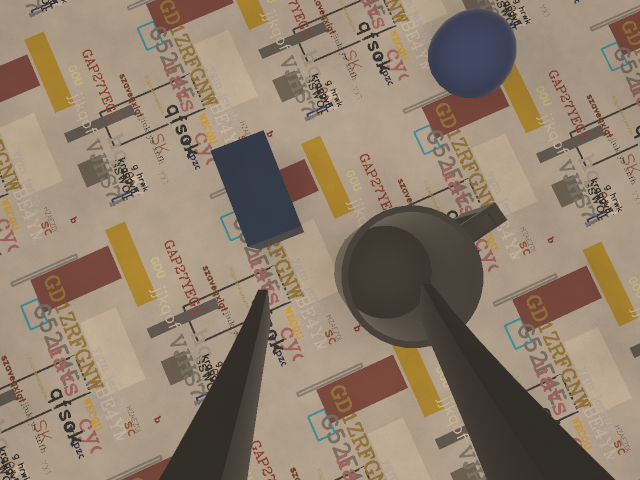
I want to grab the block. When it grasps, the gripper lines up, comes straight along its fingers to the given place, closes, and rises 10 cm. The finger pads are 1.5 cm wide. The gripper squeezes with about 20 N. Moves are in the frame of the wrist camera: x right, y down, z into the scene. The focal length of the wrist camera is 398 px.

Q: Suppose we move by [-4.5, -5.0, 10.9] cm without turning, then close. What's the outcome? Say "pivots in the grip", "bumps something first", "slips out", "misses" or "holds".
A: holds
